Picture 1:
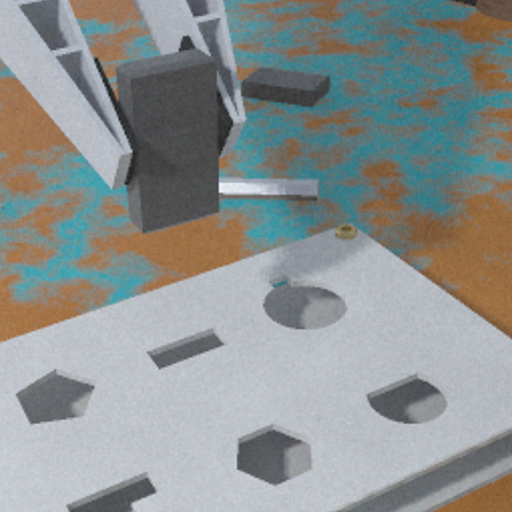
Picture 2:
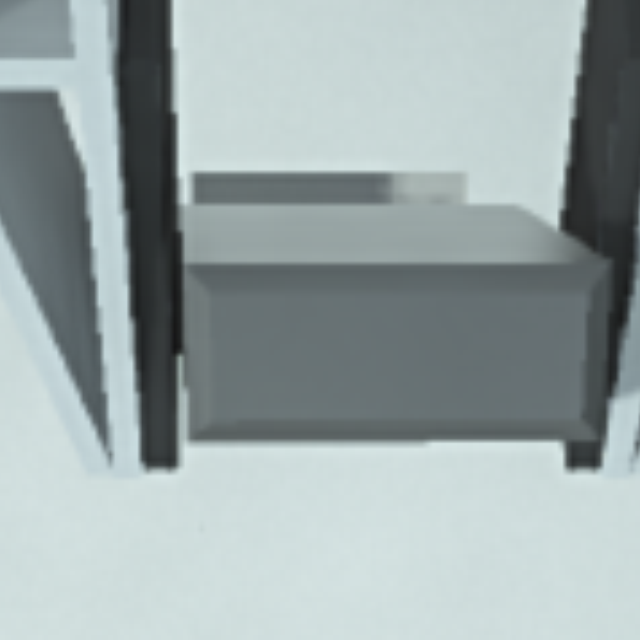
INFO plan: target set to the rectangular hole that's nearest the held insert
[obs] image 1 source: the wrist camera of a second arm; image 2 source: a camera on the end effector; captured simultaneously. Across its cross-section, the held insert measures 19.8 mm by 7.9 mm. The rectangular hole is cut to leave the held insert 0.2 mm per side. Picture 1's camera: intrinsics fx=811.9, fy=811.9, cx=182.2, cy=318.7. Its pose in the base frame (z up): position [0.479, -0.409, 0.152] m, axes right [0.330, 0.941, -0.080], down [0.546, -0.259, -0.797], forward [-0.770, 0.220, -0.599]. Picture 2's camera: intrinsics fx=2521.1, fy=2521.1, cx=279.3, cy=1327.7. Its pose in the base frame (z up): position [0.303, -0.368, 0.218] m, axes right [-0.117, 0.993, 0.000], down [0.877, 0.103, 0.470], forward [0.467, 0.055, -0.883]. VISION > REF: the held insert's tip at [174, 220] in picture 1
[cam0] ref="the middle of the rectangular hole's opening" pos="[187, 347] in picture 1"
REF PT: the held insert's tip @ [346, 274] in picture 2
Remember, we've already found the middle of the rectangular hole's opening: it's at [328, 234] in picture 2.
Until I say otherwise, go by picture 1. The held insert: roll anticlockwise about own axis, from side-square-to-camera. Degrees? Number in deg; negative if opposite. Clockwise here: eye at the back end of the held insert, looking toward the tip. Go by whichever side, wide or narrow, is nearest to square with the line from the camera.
+24
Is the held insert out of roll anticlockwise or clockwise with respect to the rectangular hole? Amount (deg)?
0°
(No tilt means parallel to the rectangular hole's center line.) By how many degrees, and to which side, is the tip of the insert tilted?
2° to the left
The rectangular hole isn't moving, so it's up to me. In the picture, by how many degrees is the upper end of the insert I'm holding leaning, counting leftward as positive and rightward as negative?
-2°
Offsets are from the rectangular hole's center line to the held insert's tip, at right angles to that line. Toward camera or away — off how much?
1 mm away from the camera.
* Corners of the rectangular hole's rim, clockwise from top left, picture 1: [146, 352], [213, 327], [228, 343], [159, 369]
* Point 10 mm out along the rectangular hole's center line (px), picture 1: [184, 317]
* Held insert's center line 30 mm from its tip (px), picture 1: [167, 97]
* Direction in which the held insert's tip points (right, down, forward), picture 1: [0.04, 0.81, 0.59]
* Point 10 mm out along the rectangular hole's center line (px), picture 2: [331, 247]
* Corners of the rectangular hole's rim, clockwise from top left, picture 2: [190, 173], [467, 173], [464, 295], [192, 295]
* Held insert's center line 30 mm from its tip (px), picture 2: [385, 335]
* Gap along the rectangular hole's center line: 38 mm
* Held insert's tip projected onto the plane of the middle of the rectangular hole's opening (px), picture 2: [334, 222]
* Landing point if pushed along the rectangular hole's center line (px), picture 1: [187, 345]
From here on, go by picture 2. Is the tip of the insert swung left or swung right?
It's swung left.
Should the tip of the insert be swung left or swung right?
It should be swung right.
